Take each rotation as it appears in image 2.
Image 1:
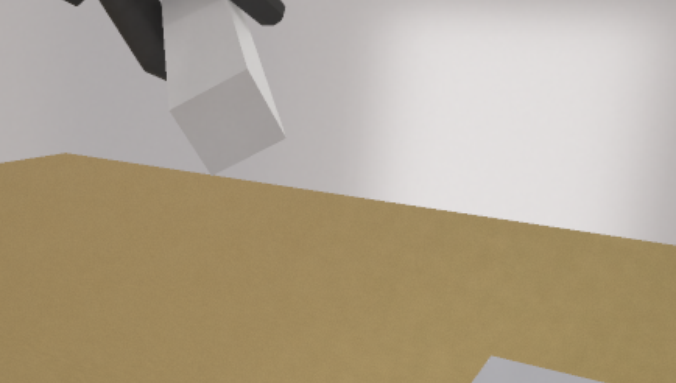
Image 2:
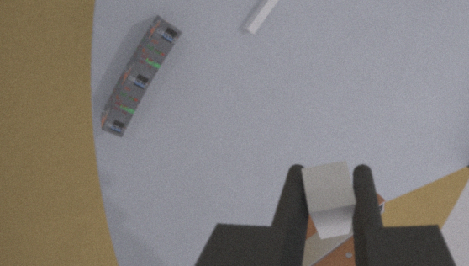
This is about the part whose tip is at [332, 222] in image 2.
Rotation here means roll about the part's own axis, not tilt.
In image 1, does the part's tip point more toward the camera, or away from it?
Toward
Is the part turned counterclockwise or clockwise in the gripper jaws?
Counterclockwise
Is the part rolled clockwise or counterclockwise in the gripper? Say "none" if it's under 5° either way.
Counterclockwise
